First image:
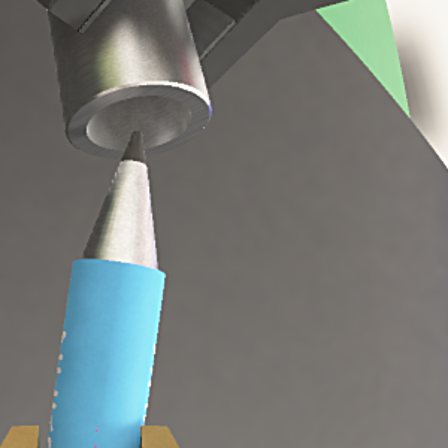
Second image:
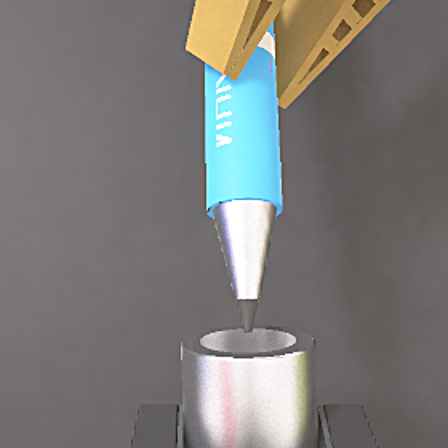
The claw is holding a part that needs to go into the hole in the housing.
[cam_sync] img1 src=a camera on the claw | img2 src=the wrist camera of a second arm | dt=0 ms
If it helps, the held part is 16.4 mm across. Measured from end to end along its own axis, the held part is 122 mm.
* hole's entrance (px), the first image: (139, 124)
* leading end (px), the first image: (137, 132)
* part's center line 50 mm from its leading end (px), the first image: (99, 405)
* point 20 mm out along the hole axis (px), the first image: (158, 222)
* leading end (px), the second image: (248, 331)
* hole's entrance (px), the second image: (247, 339)
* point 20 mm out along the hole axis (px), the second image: (244, 241)
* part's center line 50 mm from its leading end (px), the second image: (241, 110)
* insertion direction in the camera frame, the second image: [0.04, 1.00, 0.08]
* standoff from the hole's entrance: 1.5 mm
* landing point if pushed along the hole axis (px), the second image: (248, 338)
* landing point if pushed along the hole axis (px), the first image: (136, 125)
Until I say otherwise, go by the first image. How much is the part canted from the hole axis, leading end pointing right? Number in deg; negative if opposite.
17.1
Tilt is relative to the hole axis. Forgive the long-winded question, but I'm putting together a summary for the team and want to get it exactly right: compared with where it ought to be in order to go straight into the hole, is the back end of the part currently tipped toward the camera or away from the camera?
Away
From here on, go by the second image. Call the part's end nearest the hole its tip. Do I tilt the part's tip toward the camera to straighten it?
No.
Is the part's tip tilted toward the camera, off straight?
Yes.
